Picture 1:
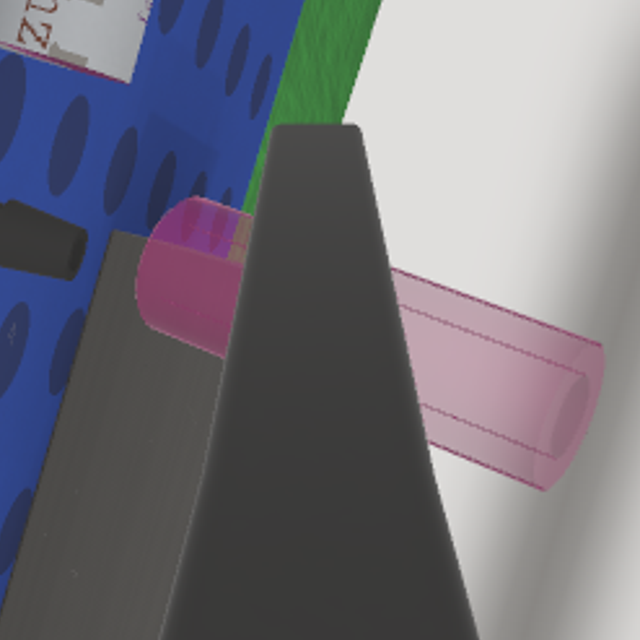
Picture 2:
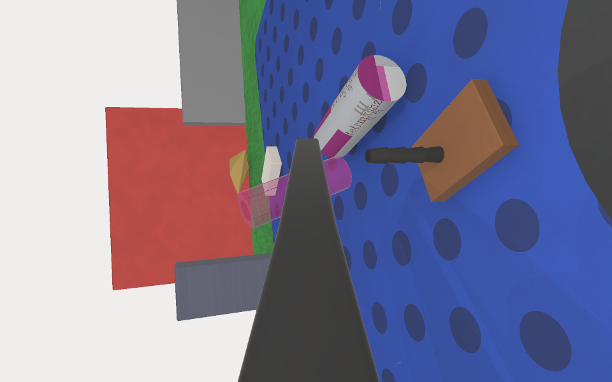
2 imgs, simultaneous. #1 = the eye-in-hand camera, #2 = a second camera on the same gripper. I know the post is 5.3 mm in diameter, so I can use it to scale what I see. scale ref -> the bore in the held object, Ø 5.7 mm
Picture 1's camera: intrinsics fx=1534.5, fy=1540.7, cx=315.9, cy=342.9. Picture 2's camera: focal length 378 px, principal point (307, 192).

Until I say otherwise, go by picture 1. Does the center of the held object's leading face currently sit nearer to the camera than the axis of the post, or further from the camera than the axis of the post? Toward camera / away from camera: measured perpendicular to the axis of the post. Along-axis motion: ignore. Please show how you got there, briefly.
Picture 1: leading end at (176, 262), post at (77, 254)
Picture 2: leading end at (341, 172), post at (367, 155)
Let g be the gap along the axis, d the offset away from picture 1's camera, and s the offset downward in picture 1
s ≈ -1.6 mm
In picture 1 it looks 6.9 mm out along the axis: 0.96 g + 0.27 d = 6.9
In picture 2 it looks 4.6 mm across the axis (down is positive): -0.95 d - 0.31 s = 4.6
Solving: g = 8.4 mm, d = -4.3 mm
So: Nearer
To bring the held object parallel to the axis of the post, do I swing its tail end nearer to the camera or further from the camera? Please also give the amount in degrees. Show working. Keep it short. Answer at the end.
If it were straight, the held object would be seen about 78° from end-on
It's seen about 59° from end-on
Its tail end leans 78 - 59 = 19° nearer to the camera, so its leading end points further from the camera
So: Further, 19 deg
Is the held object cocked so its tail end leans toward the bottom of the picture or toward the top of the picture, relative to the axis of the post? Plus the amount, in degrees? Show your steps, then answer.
Leading end at (176, 262)
30 mm back along its center line: (556, 411)
If it were straight, that would be at (582, 386)
The difference has a component of 30.8 px toward the bottom of the picture
At about 15.1 px/mm, that's 30.8 / 15.1 = 2.0 mm
Its tail end leans asin(2.0 / 30) = 4° that way, so its leading end points toward the top of the picture
So: Down, 4 deg
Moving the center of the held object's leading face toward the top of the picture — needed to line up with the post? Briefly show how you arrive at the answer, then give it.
Leading end at (176, 262), post at (77, 254)
Gap along the axis ≈ 8.4 mm
Pushed straight on, it lands at (67, 229)
Its miss has a component of 21.5 px toward the top of the picture
Scale that way ≈ 13.61 px/mm
Offset = 21.5 / 13.61 = 1.6 mm
So: No
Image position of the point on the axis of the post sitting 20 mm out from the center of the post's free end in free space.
(330, 332)
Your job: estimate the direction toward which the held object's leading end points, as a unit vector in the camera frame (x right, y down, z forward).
[-0.84, -0.33, 0.43]
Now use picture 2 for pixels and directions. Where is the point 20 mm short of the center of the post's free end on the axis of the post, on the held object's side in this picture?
(303, 157)
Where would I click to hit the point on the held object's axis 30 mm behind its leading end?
(248, 209)
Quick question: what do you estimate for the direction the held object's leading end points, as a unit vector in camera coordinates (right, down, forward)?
[0.84, -0.34, 0.43]
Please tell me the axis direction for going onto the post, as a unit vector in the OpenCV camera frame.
[0.95, -0.05, 0.31]
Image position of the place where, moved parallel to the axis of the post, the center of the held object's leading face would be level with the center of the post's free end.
(367, 171)
